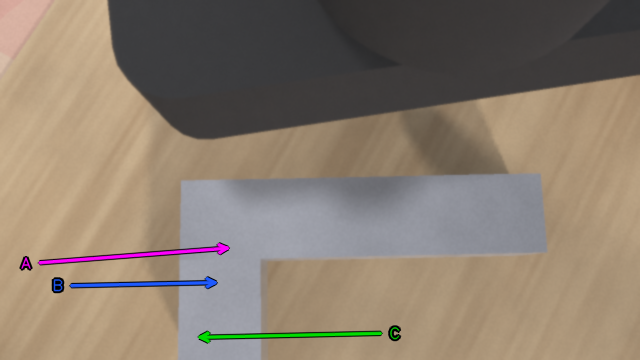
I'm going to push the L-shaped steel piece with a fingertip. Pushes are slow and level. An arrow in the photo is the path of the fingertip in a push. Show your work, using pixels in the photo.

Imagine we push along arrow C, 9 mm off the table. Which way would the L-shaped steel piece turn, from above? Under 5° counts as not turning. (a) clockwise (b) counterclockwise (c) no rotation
Center of mass: [329, 241]
Path: [380, 333] to [200, 337]
Looking along the push, its line passes 30 mm left of the center of mass.
Pushing on the left turns it clockwise.
Answer: a
